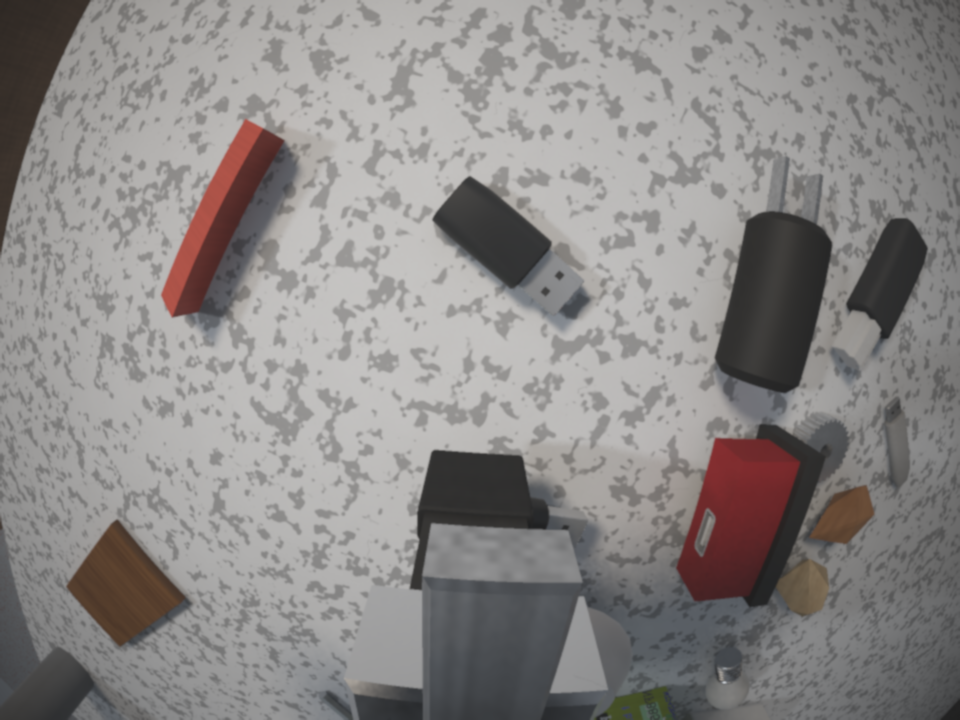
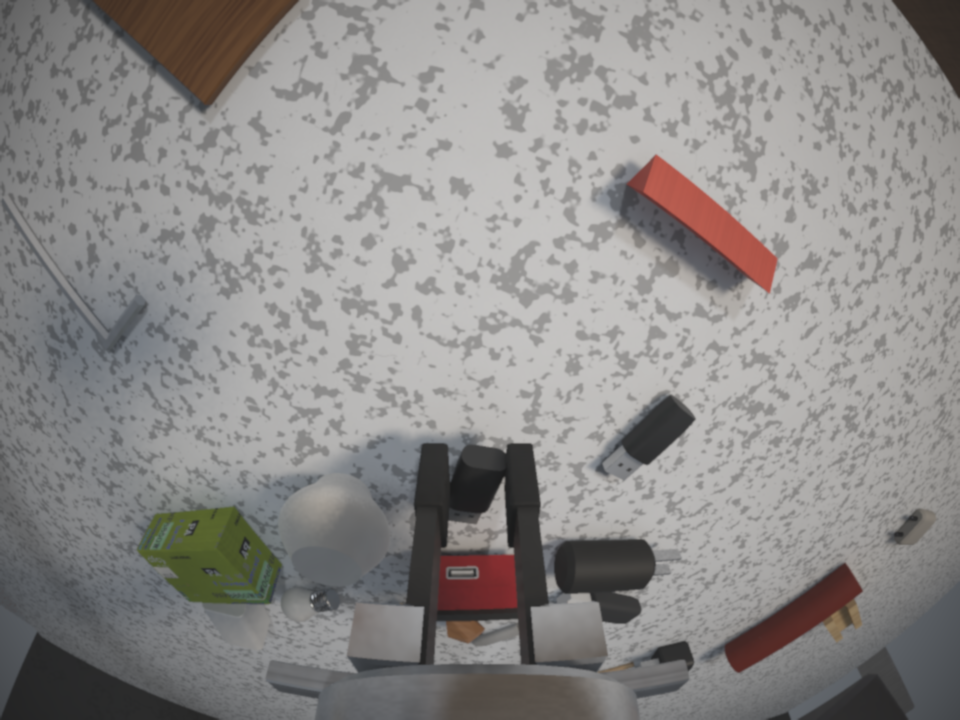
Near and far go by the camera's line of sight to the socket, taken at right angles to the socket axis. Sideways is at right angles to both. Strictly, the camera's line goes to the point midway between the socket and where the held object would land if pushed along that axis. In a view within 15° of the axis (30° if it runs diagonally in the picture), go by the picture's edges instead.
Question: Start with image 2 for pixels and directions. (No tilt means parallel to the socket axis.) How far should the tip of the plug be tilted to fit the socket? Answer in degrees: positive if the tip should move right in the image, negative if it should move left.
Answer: +11°
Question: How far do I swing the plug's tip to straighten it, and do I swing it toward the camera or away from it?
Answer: 10°, toward the camera
